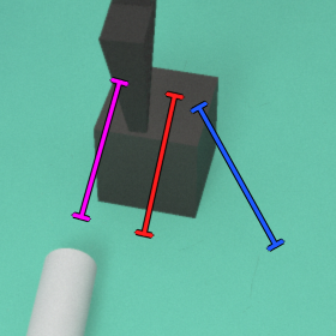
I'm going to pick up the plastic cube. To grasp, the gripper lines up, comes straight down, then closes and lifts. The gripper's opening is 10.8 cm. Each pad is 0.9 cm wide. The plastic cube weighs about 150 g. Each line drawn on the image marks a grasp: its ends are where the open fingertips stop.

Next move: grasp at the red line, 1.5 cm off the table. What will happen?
It's held firmly, and lifts cleanly.
